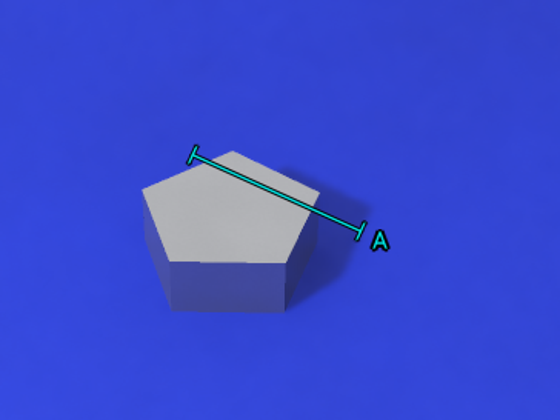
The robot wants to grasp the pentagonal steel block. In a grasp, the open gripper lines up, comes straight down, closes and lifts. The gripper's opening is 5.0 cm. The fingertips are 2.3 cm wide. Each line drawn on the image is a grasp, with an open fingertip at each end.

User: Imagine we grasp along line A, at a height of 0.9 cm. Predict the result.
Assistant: It's held firmly, and lifts cleanly.
